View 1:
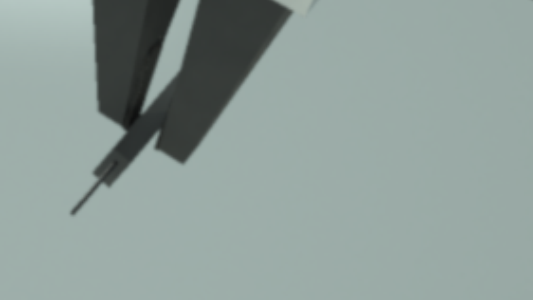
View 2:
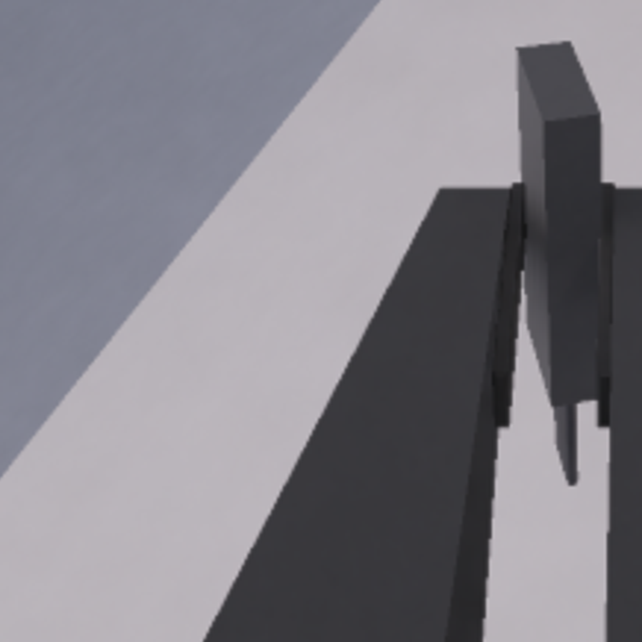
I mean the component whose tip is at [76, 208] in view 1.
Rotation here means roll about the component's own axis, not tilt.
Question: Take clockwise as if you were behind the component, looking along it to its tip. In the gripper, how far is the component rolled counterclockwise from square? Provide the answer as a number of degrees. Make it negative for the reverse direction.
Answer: 14
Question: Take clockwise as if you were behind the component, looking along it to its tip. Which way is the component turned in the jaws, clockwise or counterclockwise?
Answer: counterclockwise
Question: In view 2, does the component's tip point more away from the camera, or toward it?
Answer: away
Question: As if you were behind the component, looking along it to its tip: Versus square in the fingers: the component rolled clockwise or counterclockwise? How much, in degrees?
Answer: counterclockwise, 14°
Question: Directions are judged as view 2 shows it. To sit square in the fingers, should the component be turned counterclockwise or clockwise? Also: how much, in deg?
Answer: clockwise, 14°
